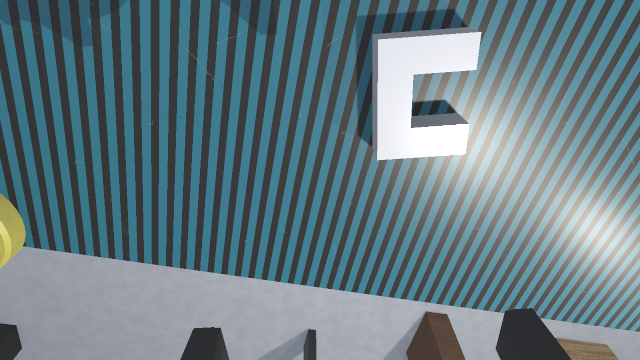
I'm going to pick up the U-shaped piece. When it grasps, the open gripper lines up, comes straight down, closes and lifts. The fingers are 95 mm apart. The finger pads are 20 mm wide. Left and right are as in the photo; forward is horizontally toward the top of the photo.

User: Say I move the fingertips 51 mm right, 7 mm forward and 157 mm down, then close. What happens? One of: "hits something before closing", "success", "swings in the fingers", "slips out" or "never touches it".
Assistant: success

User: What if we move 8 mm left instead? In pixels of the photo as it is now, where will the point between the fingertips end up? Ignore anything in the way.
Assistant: [340, 338]

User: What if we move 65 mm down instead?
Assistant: [346, 227]
